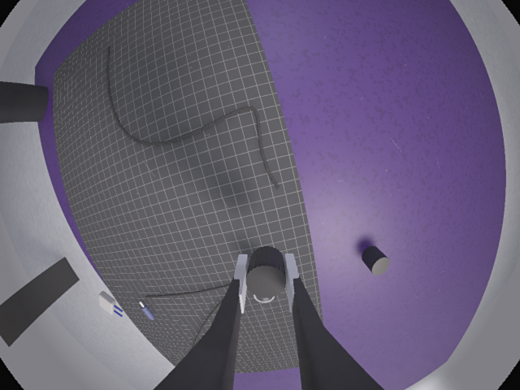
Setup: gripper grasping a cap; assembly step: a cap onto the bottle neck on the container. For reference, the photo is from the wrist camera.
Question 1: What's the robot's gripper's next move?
Swing the cap's rear end 2° to the right and 5° further from the camera, pivoting on its leading end. Shift the cap 2.4 mm to the left and 42.7 mm further from the camera. Then push it straight on.
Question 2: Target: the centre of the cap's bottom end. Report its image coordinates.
x=267, y=260
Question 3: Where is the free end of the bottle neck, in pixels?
x=264, y=295
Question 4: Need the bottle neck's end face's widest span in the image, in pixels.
21 px
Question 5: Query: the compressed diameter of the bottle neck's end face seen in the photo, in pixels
14 px
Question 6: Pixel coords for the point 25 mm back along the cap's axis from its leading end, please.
x=265, y=280
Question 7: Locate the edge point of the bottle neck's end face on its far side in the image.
x=264, y=302
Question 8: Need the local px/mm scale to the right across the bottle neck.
1.2
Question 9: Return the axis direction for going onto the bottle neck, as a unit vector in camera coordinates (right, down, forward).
[0.02, -0.23, 0.97]
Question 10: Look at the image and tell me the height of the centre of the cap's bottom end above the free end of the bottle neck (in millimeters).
8.5 mm
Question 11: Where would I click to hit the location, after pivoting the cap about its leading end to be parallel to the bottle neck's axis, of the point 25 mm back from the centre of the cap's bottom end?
x=267, y=283
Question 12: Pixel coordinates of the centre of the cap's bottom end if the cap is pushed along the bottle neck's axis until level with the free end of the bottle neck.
x=266, y=254
